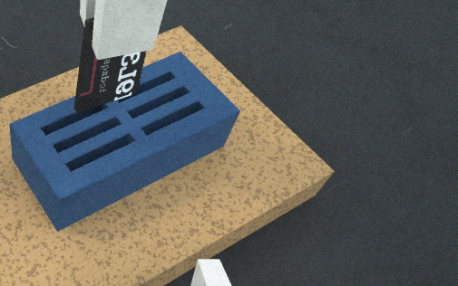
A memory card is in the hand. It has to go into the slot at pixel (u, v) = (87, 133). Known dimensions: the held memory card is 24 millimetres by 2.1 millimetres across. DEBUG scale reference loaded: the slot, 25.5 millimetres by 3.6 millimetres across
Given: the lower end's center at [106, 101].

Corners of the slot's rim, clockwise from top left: [52, 144], [115, 115], [121, 123], [57, 152]
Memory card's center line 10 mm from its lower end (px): [110, 76]
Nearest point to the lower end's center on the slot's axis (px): [90, 108]
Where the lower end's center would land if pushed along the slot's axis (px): [102, 126]
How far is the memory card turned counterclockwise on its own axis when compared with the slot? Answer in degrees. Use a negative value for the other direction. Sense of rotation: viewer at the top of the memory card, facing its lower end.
1
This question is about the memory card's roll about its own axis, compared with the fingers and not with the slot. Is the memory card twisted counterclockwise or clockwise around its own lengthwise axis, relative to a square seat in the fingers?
Counterclockwise
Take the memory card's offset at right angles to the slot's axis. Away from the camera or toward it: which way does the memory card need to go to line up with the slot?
toward
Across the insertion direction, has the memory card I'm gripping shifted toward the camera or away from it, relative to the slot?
It has shifted away from the camera.
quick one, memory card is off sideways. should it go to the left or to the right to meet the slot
to the left
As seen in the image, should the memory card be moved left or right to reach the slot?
Left
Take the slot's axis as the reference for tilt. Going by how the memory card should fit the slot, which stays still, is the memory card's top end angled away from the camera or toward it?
The top end is angled 13 degrees away from the camera.
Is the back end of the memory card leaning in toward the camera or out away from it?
away
